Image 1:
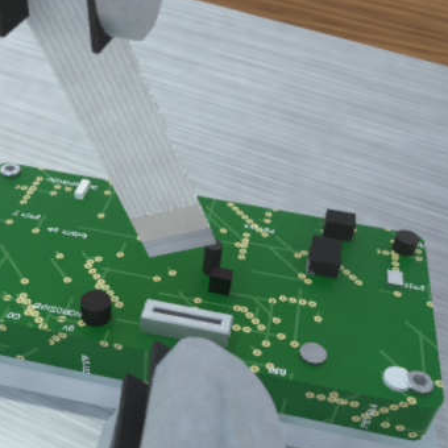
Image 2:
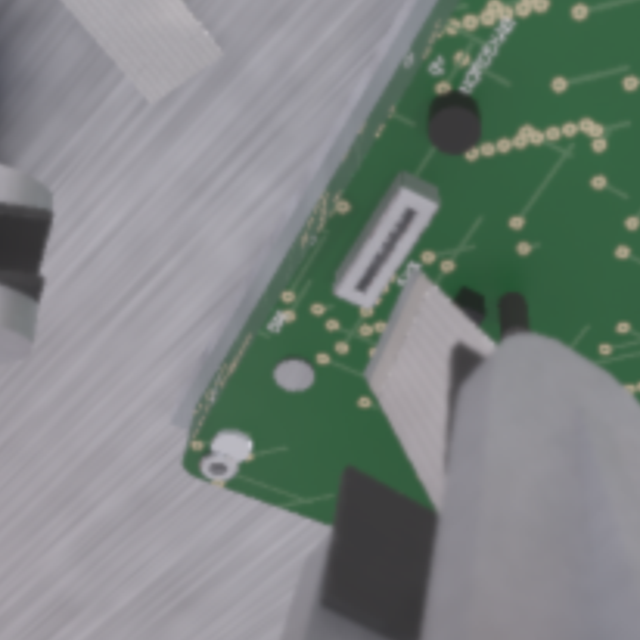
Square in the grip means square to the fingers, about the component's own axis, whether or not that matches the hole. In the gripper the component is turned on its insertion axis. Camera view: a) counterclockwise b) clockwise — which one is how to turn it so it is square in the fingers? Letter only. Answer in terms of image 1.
b

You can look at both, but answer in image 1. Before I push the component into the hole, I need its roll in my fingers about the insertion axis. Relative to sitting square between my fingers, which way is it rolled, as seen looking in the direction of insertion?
Counterclockwise

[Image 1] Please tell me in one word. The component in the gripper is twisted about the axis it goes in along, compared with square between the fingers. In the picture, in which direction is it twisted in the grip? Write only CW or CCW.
CCW

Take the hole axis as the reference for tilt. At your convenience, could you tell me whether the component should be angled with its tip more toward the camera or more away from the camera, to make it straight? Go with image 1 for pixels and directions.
Away

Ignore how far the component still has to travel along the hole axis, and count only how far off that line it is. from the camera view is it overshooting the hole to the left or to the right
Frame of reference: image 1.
to the left

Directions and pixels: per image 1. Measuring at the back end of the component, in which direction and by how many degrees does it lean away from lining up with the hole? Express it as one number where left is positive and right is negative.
+25.5°
